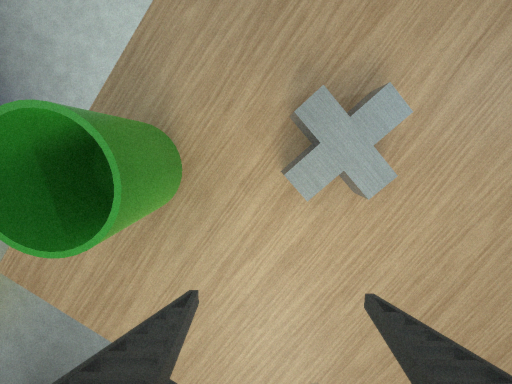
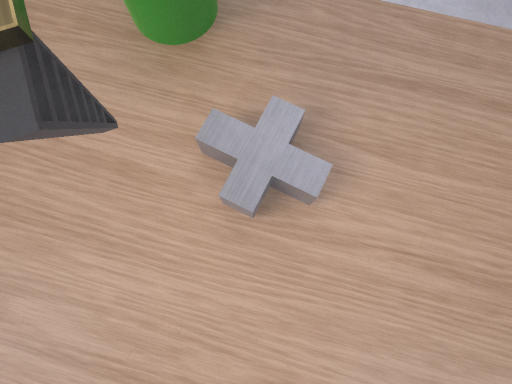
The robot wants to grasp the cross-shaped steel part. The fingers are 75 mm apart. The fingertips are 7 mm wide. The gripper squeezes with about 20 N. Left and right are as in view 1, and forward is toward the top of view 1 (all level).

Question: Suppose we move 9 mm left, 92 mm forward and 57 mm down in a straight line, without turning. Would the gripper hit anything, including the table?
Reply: No
